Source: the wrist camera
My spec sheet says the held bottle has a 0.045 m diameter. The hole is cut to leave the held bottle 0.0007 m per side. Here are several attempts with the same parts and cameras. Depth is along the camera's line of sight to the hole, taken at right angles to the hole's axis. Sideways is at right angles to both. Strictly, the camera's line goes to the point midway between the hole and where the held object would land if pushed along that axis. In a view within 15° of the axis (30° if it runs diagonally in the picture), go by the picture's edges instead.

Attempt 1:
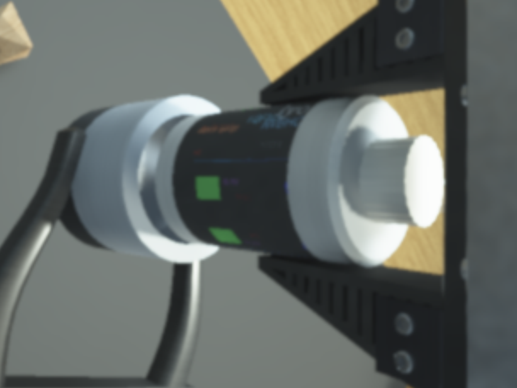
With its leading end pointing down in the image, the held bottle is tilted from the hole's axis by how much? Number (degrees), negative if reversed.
0.0
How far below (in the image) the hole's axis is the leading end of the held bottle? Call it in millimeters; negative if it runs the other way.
0.0

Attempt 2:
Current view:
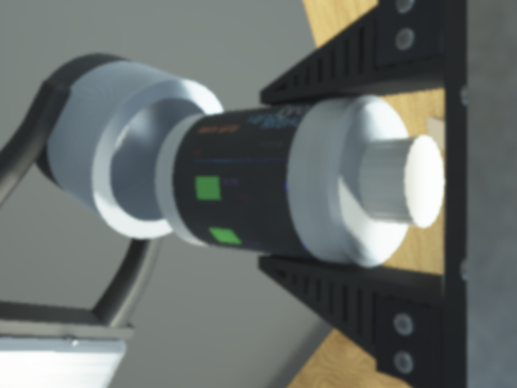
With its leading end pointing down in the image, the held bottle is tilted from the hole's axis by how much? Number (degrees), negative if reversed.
18.3

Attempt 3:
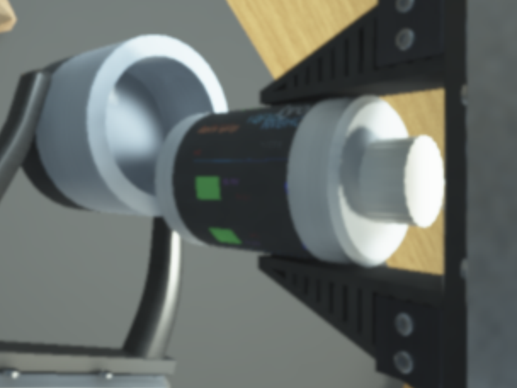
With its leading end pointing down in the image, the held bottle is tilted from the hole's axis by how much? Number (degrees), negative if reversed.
0.0
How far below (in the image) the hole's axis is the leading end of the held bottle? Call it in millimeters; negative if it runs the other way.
18.1

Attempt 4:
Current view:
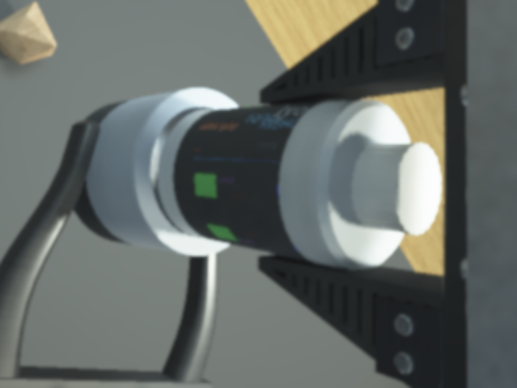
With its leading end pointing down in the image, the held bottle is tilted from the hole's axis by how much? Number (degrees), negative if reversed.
-2.8
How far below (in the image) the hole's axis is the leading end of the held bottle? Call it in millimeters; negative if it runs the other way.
0.7

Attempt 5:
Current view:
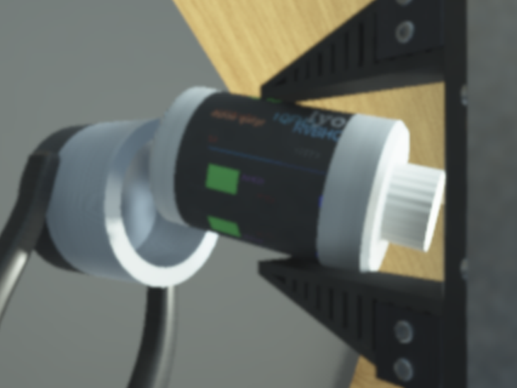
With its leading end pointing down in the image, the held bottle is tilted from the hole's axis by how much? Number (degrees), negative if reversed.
-12.2
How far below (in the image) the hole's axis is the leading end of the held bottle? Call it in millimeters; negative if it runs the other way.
-16.1

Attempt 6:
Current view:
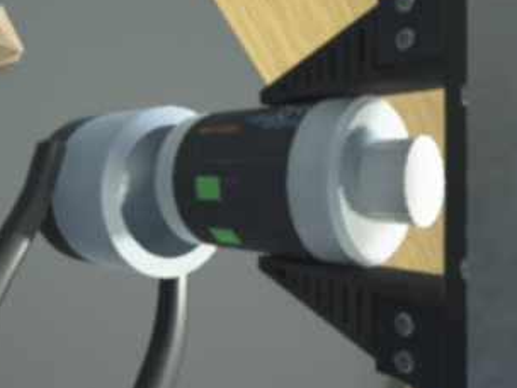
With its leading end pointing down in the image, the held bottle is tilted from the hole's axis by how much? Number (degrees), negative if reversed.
0.0
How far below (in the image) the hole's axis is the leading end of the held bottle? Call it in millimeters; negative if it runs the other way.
-4.5

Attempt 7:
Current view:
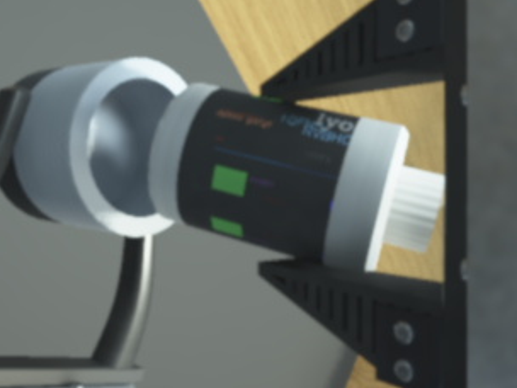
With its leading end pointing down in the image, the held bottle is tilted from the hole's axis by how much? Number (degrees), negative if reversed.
-11.6
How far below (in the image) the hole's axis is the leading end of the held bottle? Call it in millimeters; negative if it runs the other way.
0.5

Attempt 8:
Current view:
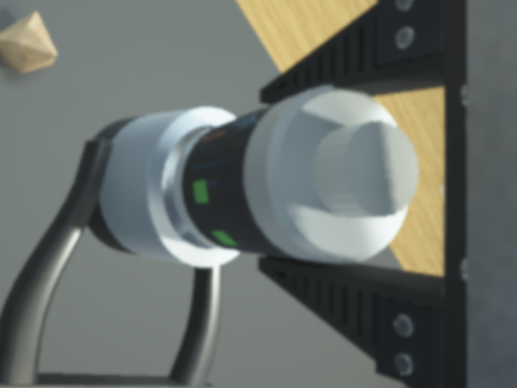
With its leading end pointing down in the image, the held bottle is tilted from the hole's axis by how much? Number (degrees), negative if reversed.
3.7
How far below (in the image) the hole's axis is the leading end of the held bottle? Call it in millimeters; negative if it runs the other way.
0.0
